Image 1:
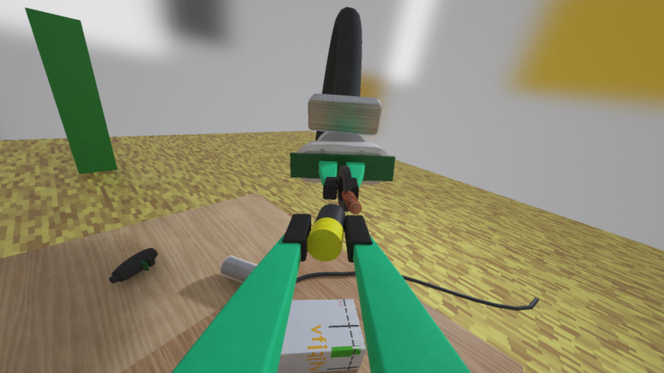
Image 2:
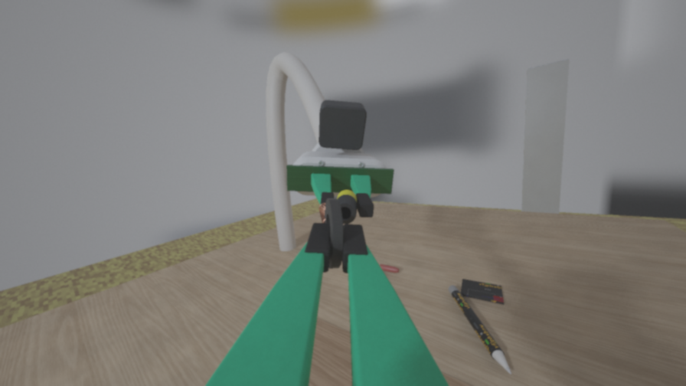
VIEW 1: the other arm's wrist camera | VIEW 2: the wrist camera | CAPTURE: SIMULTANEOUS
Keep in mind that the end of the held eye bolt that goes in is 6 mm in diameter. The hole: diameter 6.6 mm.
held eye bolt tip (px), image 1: (355, 208)
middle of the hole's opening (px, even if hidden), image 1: (332, 216)
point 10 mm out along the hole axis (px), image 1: (334, 207)
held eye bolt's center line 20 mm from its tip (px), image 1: (346, 193)
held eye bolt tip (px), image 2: (324, 208)
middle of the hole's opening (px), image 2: (344, 213)
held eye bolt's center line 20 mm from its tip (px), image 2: (329, 224)
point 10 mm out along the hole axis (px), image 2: (343, 221)
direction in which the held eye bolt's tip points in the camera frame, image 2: [-0.19, -0.26, 0.95]
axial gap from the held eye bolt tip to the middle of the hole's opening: 3.0 mm
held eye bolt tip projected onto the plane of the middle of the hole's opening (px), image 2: (325, 206)
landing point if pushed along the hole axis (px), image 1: (355, 211)

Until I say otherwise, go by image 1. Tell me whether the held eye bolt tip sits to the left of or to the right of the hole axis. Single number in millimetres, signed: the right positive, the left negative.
9.7

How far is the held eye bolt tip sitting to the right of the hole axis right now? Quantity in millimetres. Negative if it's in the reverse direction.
9.7

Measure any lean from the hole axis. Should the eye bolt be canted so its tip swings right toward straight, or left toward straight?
Left

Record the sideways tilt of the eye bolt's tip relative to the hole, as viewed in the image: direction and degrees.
Right, 14°

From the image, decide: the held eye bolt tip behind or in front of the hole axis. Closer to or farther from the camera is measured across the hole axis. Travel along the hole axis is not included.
in front

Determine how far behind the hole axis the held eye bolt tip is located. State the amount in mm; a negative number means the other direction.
-4.2
